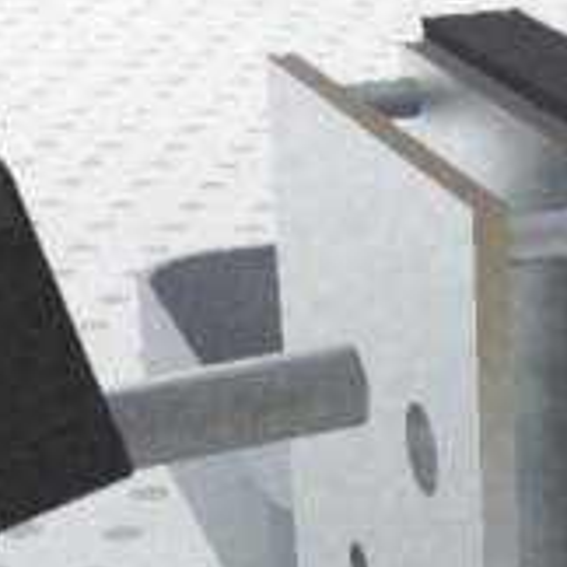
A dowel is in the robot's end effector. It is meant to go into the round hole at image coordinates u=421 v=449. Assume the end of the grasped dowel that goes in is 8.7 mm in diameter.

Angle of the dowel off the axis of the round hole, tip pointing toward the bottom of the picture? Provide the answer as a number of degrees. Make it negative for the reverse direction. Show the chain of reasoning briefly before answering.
Tip at [354, 383]
20 mm back along its center line: [162, 419]
If it were straight, that would be at [159, 413]
The difference has a component of 7.2 px toward the bottom of the picture
At about 10.2 px/mm, that's 7.2 / 10.2 = 0.7 mm
Its tail end leans asin(0.7 / 20) = 2° that way, so its tip points toward the top of the picture
Final answer: -2

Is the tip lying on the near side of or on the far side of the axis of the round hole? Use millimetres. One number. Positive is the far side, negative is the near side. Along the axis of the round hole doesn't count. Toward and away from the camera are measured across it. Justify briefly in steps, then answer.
Tip at [354, 383], round hole at [421, 449]
Gap along the axis ≈ 9.3 mm
Pushed straight in, it lands at [440, 370]
Its miss has a component of 32.0 px to the near side
Scale that way ≈ 2.91 px/mm
Offset = 32.0 / 2.91 = 11.0 mm
Final answer: -11.0
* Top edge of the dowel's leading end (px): [346, 341]
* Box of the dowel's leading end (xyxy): [339, 341, 370, 425]
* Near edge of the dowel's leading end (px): [367, 380]
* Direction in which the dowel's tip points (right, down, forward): [0.89, -0.20, 0.42]
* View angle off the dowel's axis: 73°
